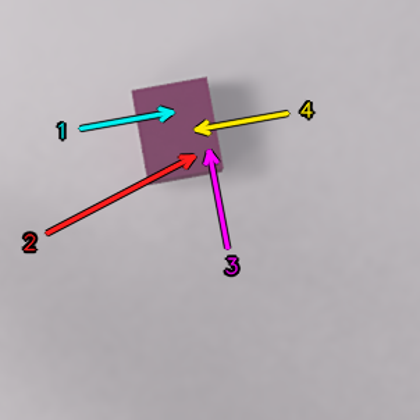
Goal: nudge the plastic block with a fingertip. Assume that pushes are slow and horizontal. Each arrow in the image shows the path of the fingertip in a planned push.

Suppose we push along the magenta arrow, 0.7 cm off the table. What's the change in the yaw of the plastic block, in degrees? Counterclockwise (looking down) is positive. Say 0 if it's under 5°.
17

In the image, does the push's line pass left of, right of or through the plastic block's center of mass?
Right of it

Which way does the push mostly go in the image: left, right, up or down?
up

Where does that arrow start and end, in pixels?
From (227, 247) to (209, 151)
